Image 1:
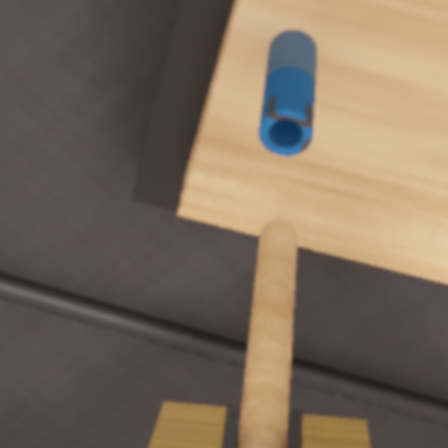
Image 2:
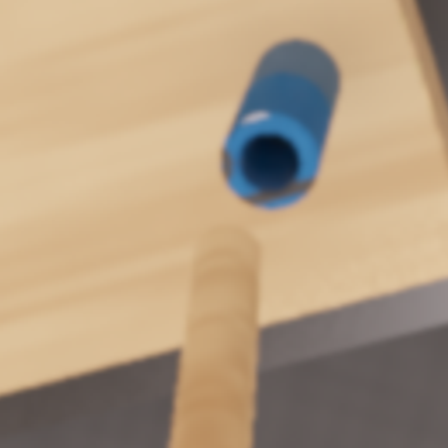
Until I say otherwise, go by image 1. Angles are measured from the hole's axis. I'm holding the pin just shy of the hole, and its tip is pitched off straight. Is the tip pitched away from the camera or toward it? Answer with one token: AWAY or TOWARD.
AWAY
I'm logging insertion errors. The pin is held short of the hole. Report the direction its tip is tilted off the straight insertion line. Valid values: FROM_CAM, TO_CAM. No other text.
FROM_CAM
